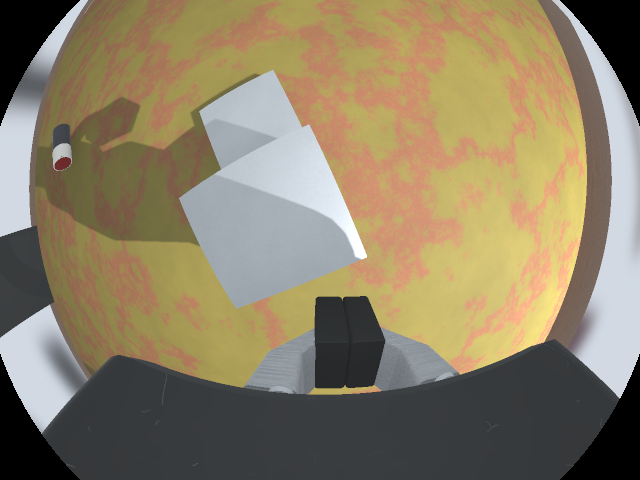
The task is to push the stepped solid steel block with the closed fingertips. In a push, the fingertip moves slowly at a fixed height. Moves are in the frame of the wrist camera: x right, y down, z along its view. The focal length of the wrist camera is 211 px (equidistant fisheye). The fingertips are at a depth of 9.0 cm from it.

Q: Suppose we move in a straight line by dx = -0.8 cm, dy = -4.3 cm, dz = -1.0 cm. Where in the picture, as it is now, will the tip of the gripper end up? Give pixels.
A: (323, 221)

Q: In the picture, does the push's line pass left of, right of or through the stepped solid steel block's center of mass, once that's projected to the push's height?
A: Right of it

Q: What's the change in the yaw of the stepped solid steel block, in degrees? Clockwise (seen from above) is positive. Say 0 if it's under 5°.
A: -15

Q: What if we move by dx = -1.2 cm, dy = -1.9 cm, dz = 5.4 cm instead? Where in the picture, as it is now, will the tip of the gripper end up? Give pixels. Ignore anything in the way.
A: (315, 264)

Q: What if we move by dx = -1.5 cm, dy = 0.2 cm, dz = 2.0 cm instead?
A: (309, 310)

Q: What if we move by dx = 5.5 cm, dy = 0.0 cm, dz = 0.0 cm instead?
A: (445, 310)

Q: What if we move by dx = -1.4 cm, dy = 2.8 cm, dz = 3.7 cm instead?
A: (312, 338)
